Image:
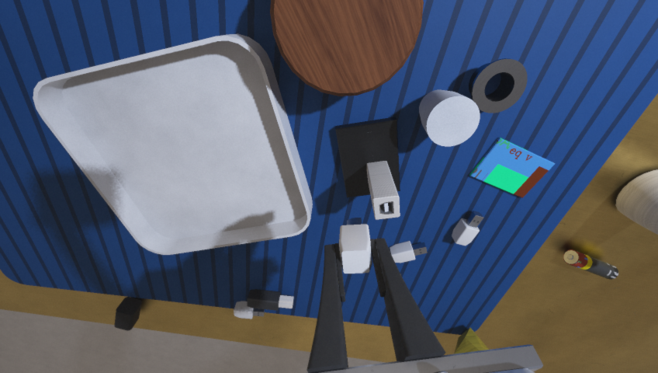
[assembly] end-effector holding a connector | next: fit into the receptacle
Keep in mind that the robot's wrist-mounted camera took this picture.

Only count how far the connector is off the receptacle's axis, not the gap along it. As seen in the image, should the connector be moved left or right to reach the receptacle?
Right
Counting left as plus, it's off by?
19.3 mm
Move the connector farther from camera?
Yes
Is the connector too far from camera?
No
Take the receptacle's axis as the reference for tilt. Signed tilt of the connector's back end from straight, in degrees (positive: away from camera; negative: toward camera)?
-12°
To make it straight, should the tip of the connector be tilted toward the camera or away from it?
The tip should be tilted 12° toward the camera.
